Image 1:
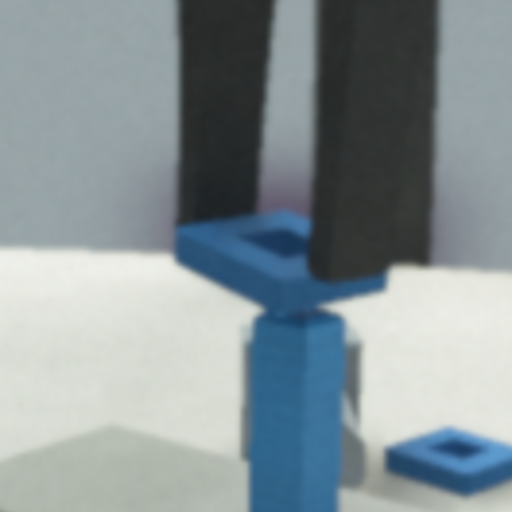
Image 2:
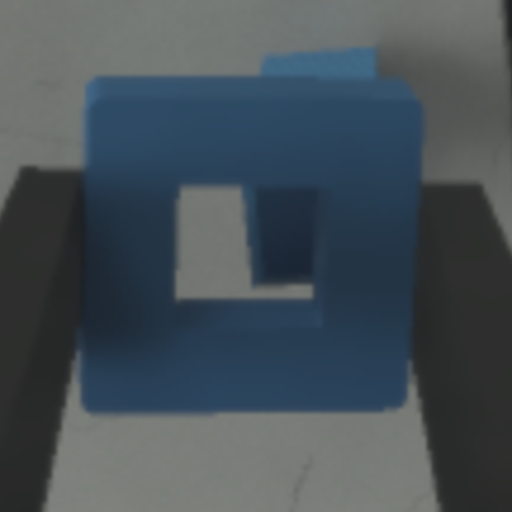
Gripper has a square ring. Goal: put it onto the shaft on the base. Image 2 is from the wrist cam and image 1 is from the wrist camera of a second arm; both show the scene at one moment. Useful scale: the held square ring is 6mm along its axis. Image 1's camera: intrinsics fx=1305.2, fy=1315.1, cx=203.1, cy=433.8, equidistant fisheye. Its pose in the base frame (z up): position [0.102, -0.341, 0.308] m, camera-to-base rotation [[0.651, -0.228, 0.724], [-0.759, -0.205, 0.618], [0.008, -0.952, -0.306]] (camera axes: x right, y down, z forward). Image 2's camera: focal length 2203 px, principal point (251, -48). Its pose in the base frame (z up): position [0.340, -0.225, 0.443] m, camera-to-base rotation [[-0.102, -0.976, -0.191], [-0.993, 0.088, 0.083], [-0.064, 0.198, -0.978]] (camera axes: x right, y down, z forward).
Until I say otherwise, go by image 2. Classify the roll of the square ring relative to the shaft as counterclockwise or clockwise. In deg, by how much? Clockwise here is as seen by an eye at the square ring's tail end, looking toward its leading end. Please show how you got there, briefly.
Across its leading end, its midline runs from (81, 231) to (402, 230)
Matched to the shaft, that would run from (82, 253) to (402, 209)
So it's rolled about 8° clockwise
So: 8° clockwise
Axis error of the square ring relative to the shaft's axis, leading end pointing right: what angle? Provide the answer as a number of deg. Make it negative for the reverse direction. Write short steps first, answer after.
Leading end at (243, 231)
10 mm back along its center line: (257, 274)
If it were straight, that would be at (234, 271)
The difference has a component of 22.6 px right
At about 12.38 px/mm, that's 22.6 / 12.38 = 1.8 mm
Its tail end leans asin(1.8 / 10) = 10° that way, so its leading end points left
So: -10
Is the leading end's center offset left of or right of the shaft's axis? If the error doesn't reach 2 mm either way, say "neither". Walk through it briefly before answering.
Leading end at (243, 231), shaft at (310, 224)
Gap along the axis ≈ 4.9 mm
Pushed straight on, it lands at (247, 213)
Its miss has a component of 64.9 px left
Scale that way ≈ 11.46 px/mm
Offset = 64.9 / 11.46 = 5.7 mm
So: Left
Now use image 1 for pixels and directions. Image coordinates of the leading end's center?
(280, 277)
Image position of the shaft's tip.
(299, 311)
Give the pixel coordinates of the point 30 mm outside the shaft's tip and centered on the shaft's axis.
(303, 135)
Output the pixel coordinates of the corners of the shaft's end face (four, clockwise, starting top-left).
(261, 311), (294, 302), (336, 310), (305, 319)
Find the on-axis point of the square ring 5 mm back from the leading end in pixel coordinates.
(283, 250)
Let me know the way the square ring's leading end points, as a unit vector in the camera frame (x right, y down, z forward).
[-0.11, 0.89, 0.45]
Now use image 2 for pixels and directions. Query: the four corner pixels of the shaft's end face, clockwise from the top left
(253, 178), (358, 169), (368, 270), (263, 278)
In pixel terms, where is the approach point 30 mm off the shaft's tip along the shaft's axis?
(295, 353)
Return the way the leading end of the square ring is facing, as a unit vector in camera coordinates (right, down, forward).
[-0.12, -0.23, 0.97]
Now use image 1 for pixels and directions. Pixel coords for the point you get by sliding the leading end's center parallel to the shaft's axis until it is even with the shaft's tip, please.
(279, 305)
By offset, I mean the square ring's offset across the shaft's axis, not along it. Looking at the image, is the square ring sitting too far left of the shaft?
Yes
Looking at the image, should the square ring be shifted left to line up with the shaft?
No
